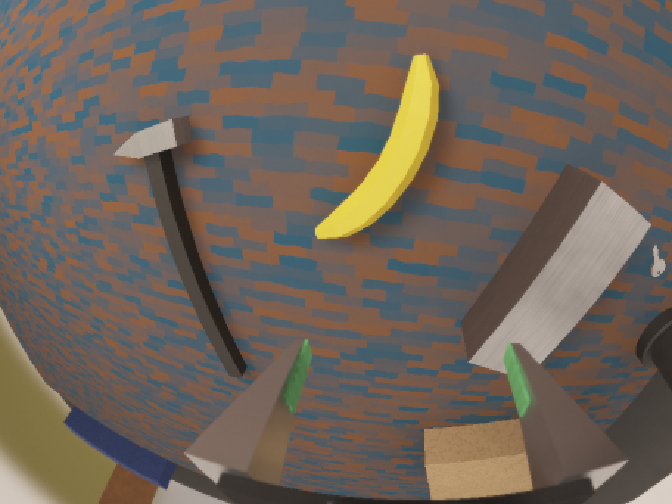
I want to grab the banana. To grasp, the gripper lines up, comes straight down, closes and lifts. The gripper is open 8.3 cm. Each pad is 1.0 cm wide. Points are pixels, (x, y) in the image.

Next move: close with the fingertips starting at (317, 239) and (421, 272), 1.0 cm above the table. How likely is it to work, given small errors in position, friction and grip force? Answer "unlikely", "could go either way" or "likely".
unlikely
